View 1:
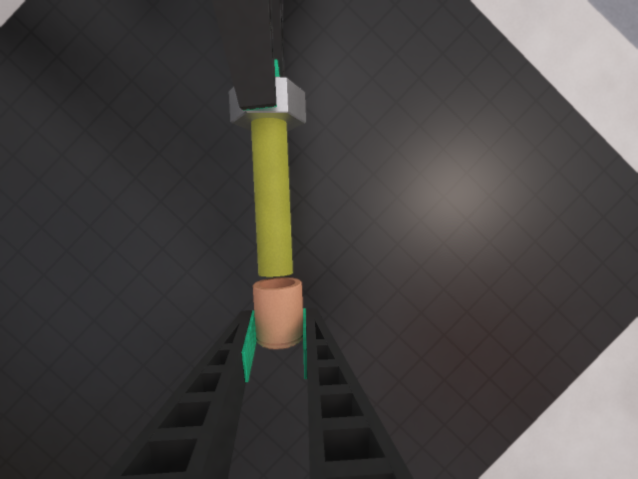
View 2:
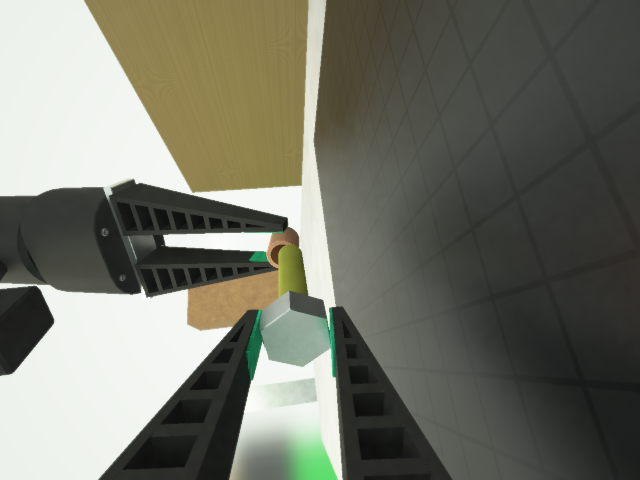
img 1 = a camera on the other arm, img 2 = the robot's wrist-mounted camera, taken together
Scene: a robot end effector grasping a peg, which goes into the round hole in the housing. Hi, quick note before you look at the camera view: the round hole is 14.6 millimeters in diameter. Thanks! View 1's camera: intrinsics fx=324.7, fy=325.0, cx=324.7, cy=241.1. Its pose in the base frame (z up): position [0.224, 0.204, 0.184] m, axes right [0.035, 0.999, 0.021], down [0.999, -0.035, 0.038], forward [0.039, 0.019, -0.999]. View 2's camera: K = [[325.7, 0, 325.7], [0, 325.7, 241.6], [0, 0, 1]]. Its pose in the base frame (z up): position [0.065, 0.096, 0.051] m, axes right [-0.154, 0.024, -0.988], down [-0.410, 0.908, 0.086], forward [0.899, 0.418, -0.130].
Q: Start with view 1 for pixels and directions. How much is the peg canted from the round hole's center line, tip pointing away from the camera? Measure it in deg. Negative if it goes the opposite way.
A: -5

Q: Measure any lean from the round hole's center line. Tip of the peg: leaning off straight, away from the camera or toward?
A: Toward

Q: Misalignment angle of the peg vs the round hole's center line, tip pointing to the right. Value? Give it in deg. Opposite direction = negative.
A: -1

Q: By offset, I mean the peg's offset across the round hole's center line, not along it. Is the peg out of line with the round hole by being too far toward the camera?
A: No

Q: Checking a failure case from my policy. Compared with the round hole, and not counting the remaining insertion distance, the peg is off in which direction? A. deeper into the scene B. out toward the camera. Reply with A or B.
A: A
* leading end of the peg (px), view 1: (275, 273)
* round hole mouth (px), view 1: (277, 283)
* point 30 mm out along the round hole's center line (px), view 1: (273, 209)
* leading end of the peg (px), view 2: (290, 255)
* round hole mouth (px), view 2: (282, 255)
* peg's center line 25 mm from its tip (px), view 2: (292, 275)
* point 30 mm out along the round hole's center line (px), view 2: (278, 280)
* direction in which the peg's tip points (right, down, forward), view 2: [-0.13, -0.41, 0.90]
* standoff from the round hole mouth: 2.8 mm
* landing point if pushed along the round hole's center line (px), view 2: (290, 253)
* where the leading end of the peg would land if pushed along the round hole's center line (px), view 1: (276, 280)
